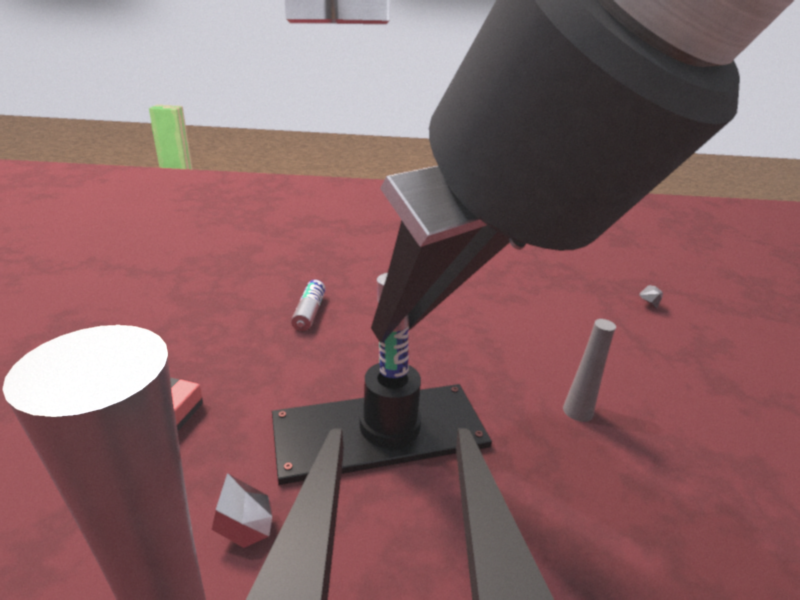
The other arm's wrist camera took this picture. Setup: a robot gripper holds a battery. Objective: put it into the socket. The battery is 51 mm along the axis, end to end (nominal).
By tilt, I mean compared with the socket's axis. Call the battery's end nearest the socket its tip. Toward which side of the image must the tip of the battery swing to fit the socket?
Left
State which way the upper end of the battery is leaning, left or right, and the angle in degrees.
Left, 3.8 degrees
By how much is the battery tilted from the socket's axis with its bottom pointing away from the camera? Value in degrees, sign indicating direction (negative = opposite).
-3.9
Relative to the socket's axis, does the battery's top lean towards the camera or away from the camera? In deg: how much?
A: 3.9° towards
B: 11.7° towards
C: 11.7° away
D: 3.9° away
D
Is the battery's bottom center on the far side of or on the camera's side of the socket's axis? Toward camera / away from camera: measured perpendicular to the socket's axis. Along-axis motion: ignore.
camera's side
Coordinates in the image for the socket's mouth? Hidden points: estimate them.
(392, 378)
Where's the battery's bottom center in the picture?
(394, 370)
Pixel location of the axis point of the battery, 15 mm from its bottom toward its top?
(393, 344)
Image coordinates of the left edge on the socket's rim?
(377, 377)
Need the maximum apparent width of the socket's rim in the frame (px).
31 px
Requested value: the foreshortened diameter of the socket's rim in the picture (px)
20 px
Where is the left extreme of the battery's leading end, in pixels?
(380, 369)
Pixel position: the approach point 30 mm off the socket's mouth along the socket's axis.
(395, 329)
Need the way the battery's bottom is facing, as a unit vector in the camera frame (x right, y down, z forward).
[0.01, 0.89, 0.45]
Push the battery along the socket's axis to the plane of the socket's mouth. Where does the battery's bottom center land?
(393, 380)
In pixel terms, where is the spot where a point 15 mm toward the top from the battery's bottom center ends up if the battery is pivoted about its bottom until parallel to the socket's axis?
(395, 345)
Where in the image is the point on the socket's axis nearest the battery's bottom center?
(393, 367)
